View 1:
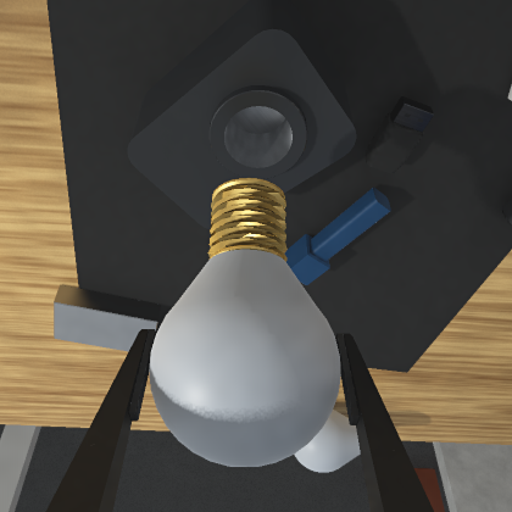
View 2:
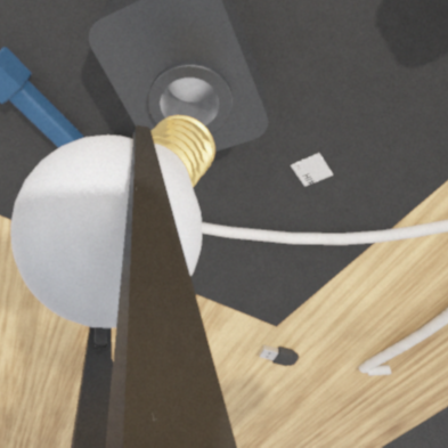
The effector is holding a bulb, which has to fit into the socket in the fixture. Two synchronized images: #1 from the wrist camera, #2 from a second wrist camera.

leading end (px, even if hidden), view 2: (185, 143)
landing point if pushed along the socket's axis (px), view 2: (190, 98)
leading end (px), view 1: (248, 197)
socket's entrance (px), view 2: (189, 104)
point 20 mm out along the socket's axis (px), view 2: (186, 127)
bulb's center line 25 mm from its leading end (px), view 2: (157, 174)
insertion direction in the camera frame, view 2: [0.17, -0.61, 0.77]
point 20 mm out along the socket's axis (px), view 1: (258, 168)
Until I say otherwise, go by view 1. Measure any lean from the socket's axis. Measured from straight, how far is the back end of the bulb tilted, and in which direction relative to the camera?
20°, away from the camera
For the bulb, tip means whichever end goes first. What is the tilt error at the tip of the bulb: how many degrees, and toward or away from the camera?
20° toward the camera
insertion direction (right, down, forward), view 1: [0.01, -0.76, 0.65]
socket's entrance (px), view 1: (258, 138)
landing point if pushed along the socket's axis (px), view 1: (250, 139)
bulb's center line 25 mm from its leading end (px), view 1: (247, 264)
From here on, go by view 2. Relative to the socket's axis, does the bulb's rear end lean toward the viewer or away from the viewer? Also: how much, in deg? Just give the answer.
4 degrees toward
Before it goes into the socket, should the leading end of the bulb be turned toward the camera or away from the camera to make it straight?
toward
